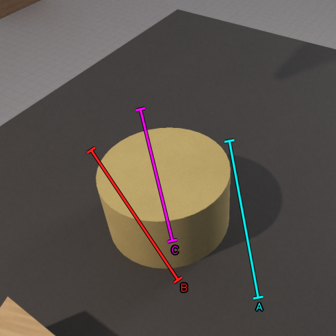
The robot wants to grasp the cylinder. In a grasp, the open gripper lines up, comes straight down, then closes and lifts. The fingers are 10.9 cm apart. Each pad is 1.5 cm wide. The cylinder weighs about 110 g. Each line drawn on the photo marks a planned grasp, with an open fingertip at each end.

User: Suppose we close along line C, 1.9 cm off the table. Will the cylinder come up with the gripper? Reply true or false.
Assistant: false
